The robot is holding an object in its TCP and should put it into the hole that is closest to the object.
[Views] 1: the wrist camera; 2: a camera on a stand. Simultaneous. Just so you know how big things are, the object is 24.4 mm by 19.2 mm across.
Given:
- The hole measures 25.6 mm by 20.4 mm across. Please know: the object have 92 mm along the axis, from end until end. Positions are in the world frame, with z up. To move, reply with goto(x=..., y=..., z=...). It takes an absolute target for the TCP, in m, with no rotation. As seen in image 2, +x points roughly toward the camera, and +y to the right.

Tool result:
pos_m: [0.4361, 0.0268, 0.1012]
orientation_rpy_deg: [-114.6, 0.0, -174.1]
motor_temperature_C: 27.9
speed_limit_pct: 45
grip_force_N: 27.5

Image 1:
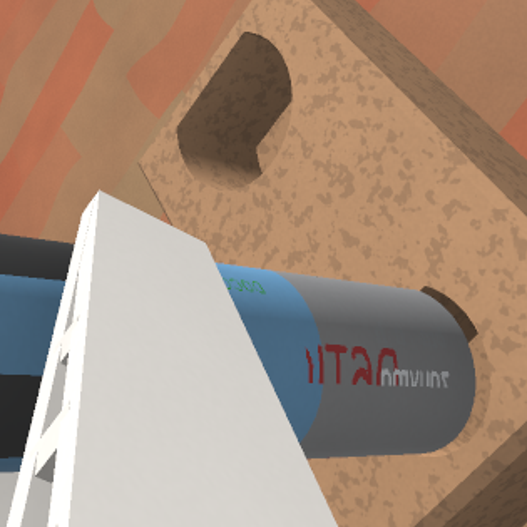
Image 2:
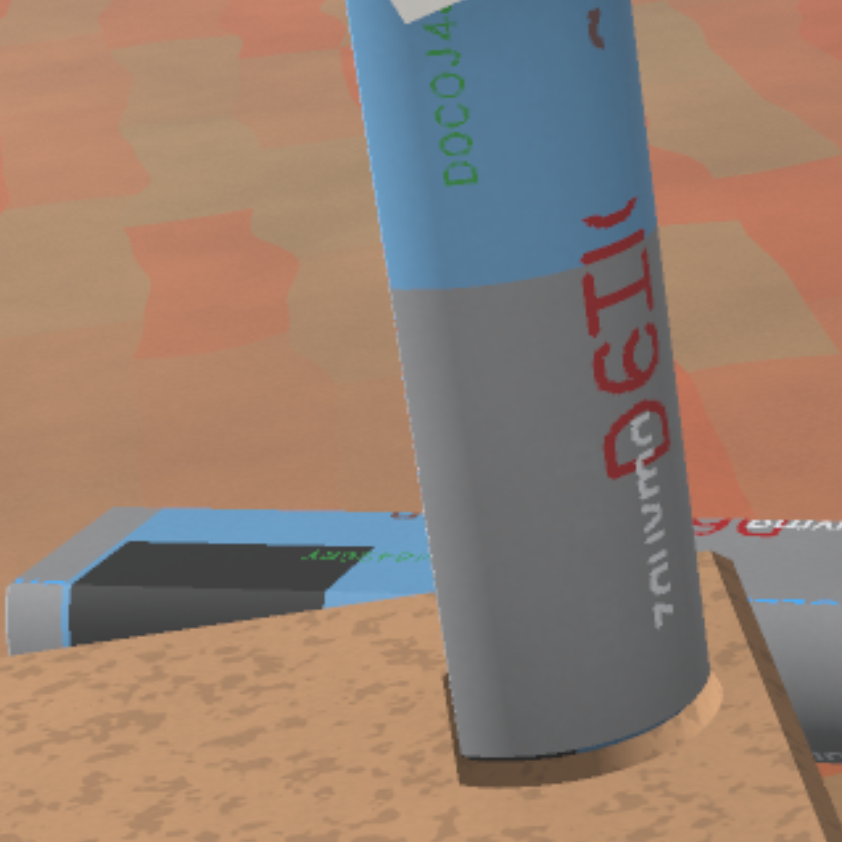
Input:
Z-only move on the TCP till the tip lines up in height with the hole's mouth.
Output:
goto(x=0.4361, y=0.0268, z=0.0995)
